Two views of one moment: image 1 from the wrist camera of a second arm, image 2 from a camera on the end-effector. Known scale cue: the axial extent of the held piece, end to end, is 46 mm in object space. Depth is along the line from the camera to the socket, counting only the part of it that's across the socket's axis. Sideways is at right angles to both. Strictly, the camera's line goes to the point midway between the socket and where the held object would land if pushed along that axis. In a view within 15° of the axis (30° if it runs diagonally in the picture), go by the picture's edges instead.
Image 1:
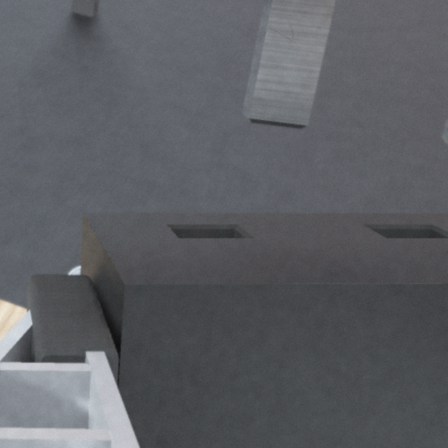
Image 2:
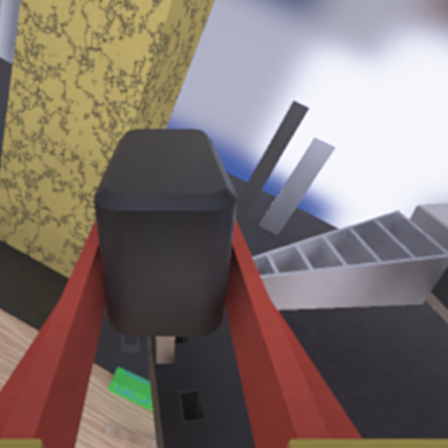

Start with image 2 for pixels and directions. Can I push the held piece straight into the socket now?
Not yet. Swing the held piece's tail end 6 deg toward the camera, pivoting on its tip. Turn it 8 deg counterclockwise, as seen from its tail end. Move the held piece 5.4 mm right and 6.8 mm toward the camera. Then guide it straight in.
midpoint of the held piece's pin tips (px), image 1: (374, 136)
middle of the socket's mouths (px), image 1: (310, 231)
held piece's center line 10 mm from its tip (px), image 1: (397, 42)
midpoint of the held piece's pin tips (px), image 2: (165, 322)
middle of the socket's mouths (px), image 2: (184, 365)
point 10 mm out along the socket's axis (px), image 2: (185, 342)
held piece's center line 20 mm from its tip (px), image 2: (165, 260)
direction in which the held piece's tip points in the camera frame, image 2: [0.00, 0.84, 0.54]
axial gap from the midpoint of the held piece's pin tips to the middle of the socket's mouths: 9.6 mm
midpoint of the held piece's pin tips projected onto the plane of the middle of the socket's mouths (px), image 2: (165, 344)
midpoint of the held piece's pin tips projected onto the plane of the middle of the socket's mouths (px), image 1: (362, 221)
